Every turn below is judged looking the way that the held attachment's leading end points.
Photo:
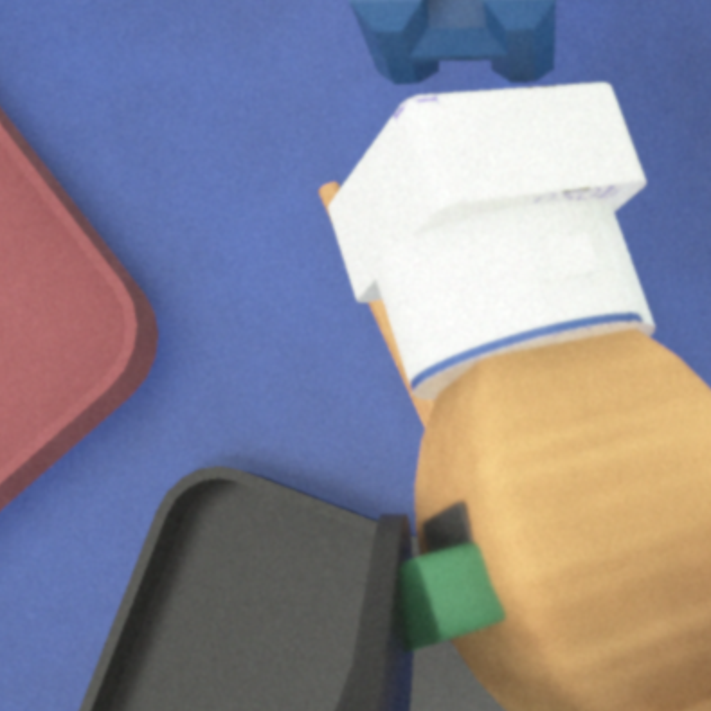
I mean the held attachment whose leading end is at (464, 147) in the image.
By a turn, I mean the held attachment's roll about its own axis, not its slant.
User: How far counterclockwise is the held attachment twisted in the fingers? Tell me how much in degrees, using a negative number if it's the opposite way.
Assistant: -28
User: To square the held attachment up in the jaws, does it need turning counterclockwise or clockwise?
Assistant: counterclockwise
